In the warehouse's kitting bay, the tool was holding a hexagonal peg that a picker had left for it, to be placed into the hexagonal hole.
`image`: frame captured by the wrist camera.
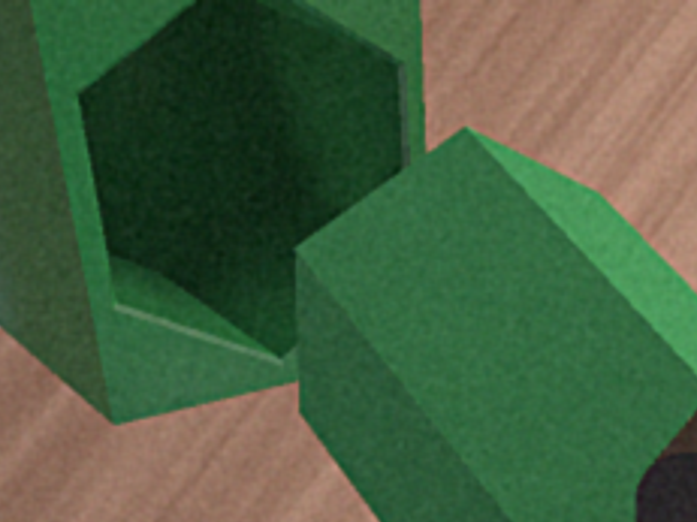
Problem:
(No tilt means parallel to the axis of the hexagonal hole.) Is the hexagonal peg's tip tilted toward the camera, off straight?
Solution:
Yes.
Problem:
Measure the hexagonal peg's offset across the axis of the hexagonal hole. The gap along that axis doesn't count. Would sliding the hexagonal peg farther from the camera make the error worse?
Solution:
Yes
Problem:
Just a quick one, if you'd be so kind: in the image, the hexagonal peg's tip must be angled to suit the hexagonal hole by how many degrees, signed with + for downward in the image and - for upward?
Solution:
+14.5°
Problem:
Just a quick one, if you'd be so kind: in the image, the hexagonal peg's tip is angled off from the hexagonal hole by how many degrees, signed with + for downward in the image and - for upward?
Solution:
-14.5°
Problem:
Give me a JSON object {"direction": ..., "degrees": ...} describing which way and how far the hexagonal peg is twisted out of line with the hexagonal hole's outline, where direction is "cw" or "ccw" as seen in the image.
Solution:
{"direction": "ccw", "degrees": 3.0}
